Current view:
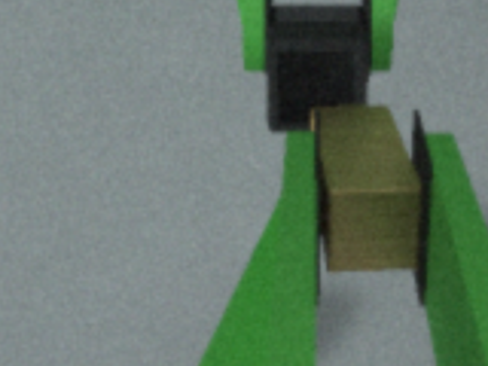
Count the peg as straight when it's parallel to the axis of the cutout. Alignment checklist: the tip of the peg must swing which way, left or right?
right
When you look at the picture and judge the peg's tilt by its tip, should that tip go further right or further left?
The tip should go further right.
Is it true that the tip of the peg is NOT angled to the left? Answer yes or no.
no
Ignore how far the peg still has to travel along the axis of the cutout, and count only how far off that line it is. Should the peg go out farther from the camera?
No
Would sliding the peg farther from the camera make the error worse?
Yes
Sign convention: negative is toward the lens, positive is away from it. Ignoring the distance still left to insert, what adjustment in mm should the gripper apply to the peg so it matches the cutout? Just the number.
-6.7
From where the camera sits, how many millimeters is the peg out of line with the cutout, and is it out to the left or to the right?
5.1 mm, to the right
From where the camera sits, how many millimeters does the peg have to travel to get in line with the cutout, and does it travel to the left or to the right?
5.1 mm, to the left
